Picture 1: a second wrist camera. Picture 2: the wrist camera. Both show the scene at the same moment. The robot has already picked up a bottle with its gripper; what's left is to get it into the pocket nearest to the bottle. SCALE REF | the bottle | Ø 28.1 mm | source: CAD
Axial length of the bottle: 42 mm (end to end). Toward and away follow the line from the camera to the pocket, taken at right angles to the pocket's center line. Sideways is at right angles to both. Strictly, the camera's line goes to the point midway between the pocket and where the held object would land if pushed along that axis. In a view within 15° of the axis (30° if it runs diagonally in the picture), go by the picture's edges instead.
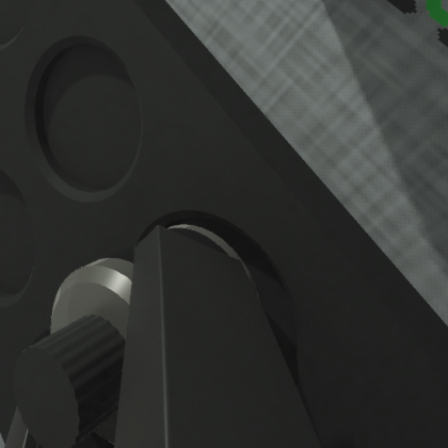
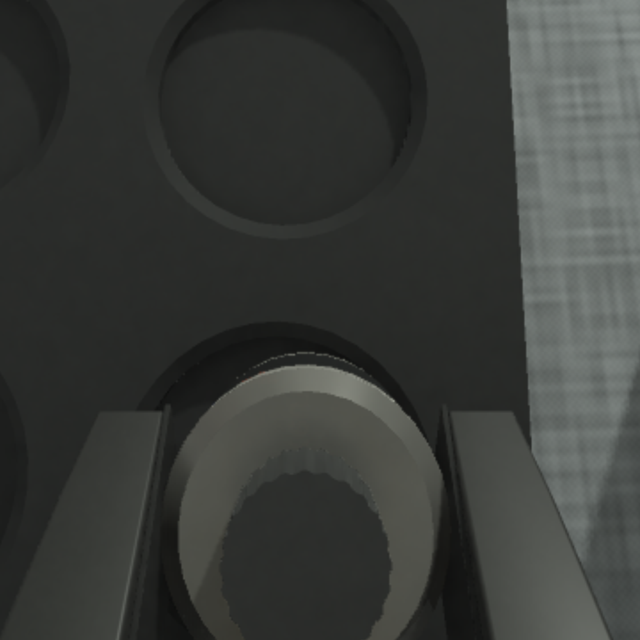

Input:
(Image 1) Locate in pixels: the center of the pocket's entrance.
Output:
[204, 313]
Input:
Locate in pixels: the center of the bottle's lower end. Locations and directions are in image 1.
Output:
[202, 292]
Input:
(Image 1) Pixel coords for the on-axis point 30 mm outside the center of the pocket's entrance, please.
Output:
[108, 384]
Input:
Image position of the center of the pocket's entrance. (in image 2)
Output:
[274, 494]
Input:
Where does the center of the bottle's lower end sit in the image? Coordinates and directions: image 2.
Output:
[305, 470]
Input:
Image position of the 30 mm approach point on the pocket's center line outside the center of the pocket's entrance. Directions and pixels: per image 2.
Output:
[263, 561]
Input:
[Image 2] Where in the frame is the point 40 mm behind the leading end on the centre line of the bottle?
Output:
[305, 558]
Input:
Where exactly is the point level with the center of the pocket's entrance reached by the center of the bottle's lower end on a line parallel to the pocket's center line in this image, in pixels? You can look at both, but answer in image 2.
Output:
[305, 467]
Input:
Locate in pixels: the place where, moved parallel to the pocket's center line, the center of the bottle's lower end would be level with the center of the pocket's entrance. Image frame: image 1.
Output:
[206, 289]
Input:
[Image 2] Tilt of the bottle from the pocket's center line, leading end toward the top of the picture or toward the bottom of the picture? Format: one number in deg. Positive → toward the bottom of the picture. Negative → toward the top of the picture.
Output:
0
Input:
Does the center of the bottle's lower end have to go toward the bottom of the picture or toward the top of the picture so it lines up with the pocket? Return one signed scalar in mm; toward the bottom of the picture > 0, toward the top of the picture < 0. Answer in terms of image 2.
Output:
3
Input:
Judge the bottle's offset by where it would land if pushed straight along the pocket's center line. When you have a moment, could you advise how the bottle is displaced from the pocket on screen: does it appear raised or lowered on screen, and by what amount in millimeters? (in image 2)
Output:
Raised, 3 mm
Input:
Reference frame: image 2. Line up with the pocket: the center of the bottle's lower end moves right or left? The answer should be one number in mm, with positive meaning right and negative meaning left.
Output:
-4
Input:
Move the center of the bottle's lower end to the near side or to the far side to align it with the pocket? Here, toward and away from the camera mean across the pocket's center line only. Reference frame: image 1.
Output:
Far side
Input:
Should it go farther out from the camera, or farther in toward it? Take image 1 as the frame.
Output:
Farther out from the camera, 4 mm.
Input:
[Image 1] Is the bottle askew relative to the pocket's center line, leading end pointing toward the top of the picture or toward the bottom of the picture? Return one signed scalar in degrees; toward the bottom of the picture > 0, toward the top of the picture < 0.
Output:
0
